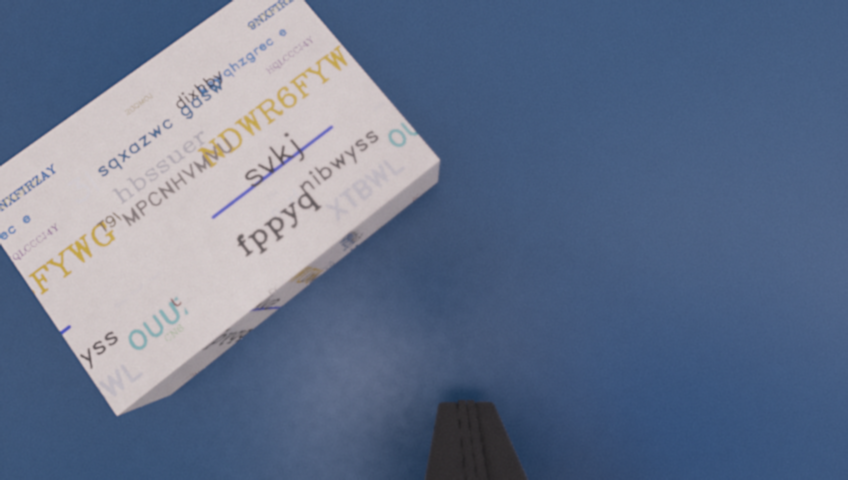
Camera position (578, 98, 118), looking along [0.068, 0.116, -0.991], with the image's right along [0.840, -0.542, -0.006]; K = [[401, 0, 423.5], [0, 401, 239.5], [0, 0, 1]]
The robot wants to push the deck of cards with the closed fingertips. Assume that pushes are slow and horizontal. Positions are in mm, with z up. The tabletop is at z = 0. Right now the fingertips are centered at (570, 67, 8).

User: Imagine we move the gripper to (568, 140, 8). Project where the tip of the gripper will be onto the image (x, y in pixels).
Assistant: (316, 187)

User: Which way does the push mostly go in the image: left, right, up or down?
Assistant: up

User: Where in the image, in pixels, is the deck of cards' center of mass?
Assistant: (222, 186)

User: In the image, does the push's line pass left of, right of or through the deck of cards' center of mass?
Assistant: Right of it

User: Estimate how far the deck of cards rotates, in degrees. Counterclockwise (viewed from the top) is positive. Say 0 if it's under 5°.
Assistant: 16

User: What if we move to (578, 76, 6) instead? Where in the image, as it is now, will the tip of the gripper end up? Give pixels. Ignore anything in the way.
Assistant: (474, 364)

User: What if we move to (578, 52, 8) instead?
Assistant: (525, 445)
